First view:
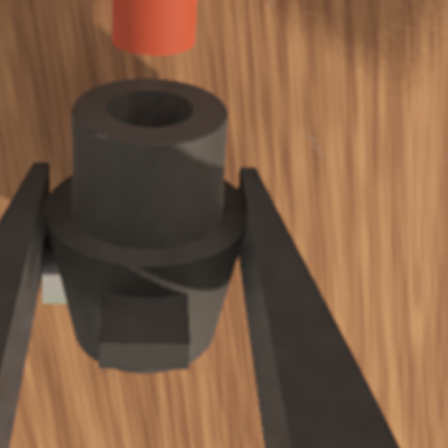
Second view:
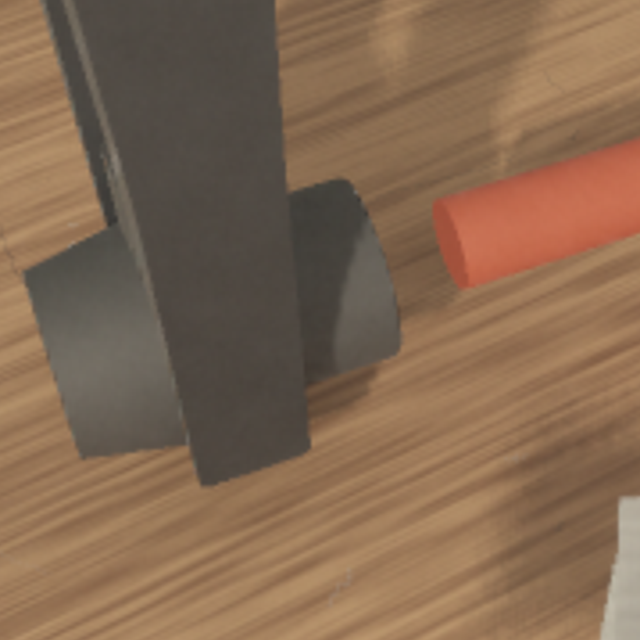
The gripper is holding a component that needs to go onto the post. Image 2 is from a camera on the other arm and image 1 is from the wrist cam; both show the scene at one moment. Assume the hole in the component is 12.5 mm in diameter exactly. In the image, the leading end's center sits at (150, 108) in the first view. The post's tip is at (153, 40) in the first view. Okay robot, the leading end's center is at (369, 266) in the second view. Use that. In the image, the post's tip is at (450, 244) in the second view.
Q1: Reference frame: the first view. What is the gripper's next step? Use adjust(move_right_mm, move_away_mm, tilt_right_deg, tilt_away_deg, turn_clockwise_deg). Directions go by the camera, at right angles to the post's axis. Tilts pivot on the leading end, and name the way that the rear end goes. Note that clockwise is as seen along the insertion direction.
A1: adjust(0.2, 0.4, 0, 0, 0)

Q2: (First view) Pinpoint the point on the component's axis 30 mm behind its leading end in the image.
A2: (145, 284)

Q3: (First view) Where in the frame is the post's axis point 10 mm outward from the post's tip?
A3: (151, 105)

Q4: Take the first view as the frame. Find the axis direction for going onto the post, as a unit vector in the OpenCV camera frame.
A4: [0.03, -0.93, -0.37]

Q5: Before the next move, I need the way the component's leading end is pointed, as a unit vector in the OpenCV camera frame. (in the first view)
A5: [0.03, -0.93, -0.37]

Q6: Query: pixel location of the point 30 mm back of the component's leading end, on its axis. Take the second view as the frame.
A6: (120, 344)

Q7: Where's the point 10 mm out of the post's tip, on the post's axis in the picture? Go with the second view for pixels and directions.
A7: (372, 269)

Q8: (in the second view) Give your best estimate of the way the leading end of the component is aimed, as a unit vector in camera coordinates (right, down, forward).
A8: [0.90, -0.28, 0.34]

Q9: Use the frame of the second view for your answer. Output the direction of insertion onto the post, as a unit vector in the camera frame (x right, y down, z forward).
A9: [0.90, -0.28, 0.34]

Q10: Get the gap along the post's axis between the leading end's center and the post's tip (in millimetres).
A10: 10.2 mm

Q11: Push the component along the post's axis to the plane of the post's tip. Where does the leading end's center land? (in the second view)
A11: (449, 241)

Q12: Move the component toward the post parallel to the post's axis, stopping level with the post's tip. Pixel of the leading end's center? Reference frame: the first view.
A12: (152, 41)

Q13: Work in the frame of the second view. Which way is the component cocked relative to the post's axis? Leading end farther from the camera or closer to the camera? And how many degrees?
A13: 0 degrees
